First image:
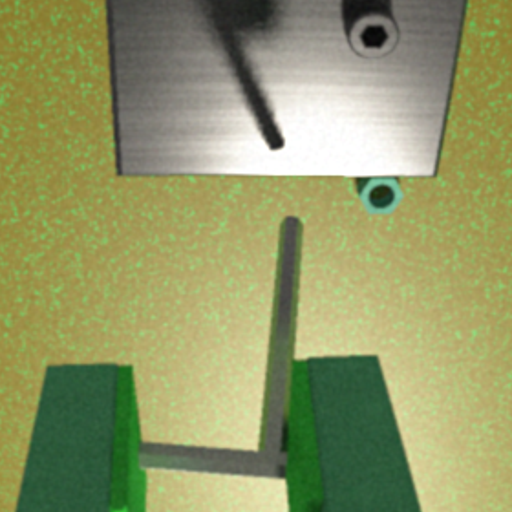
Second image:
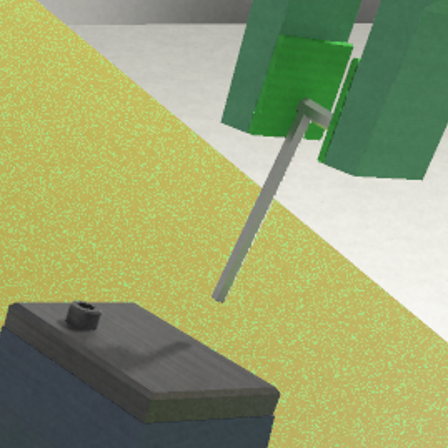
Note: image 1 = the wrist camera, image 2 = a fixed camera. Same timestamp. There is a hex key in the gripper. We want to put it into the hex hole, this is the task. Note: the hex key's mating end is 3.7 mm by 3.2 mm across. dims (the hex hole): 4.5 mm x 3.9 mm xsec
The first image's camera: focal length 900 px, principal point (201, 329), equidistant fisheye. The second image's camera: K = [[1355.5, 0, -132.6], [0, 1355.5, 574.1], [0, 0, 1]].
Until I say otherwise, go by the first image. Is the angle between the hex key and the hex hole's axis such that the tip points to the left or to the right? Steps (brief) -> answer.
Tip at (291, 223)
30 mm back along its center line: (280, 367)
If it were straight, that would be at (311, 363)
The difference has a component of 31.9 px to the left
At about 7.57 px/mm, that's 31.9 / 7.57 = 4.2 mm
Its back end leans asin(4.2 / 30) = 8° that way, so its tip points to the right
So: right
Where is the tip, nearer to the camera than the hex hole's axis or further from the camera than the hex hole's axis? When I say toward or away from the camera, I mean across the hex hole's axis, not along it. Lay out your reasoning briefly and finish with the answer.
The first image: tip at (291, 223), hex hole at (374, 36)
The second image: tip at (217, 299), hex hole at (86, 306)
Let g be the gap along the axis, d the offset away from the first image's camera, and s the offset to the right in the first image
s ≈ -18.7 mm
In the first image it looks 22.3 mm out along the axis: 0.47 g + 0.87 d + 0.13 s = 22.3
In the second image it looks 8.8 mm out along the axis: 0.96 g + 0.24 d + 0.15 s = 8.8
Solving: g = 5.8 mm, d = 25.3 mm
So: further
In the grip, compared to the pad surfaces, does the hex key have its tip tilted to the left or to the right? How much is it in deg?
right, 8°
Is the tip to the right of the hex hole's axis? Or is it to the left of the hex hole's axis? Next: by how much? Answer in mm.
left, 18.7 mm
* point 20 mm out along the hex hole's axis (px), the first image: (401, 106)
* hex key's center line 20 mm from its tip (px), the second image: (255, 220)
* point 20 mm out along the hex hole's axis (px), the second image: (110, 221)
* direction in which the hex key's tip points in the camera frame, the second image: [-0.28, 0.78, 0.57]
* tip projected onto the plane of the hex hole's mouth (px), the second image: (210, 322)
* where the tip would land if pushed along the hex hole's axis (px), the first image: (288, 201)
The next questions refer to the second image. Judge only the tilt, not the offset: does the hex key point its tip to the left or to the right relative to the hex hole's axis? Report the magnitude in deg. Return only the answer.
left, 7°
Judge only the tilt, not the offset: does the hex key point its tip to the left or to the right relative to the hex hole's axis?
left
